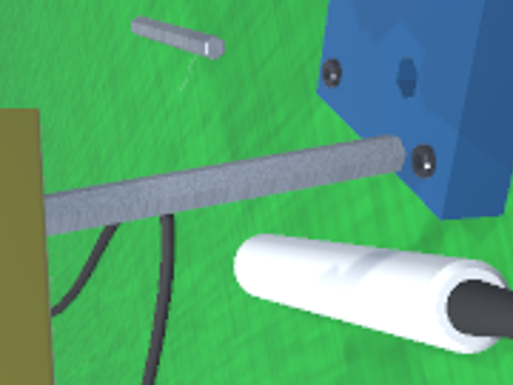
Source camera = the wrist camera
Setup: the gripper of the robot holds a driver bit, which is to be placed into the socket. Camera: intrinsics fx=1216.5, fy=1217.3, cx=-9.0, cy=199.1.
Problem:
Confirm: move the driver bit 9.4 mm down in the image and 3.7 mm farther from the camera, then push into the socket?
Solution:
Not yet. That move goes the wrong way. Swing the driver bit's back end 5 degrees up in the image and 10 degrees farther from the camera, pivoting on its leading end. Turn it 12 degrees counterclockwise, as seen from its back end. Shift the driver bit 9.4 mm up in the image and 3.7 mm farther from the camera. Then push it straight in.
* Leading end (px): (395, 152)
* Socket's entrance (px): (407, 77)
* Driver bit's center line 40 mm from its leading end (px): (104, 204)
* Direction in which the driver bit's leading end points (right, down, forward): [0.94, -0.16, 0.30]
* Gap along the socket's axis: 3.9 mm
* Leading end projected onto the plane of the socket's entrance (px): (424, 150)
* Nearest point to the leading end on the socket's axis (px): (378, 79)
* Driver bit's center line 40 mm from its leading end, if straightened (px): (83, 173)
